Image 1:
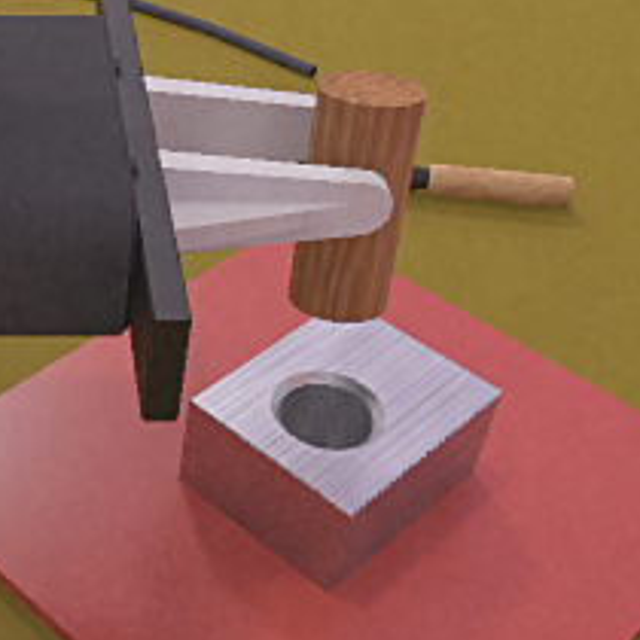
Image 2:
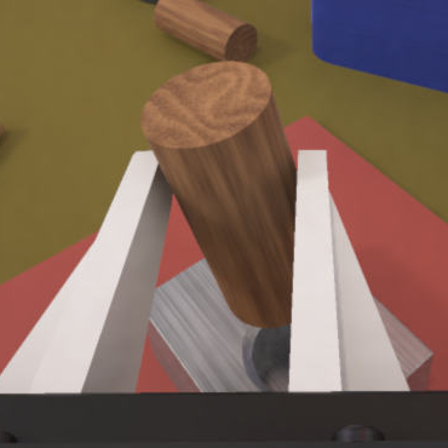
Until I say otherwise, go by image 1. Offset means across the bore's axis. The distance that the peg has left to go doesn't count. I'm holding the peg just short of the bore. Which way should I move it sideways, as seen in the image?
Right.

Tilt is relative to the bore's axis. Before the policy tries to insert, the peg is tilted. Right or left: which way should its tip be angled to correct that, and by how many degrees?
Left, 3 degrees

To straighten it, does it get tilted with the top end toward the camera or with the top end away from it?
Top toward

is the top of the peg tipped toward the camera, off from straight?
no

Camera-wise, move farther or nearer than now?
Nearer

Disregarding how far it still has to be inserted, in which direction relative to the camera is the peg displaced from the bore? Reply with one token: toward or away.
away

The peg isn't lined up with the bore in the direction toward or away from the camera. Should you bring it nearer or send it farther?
Nearer
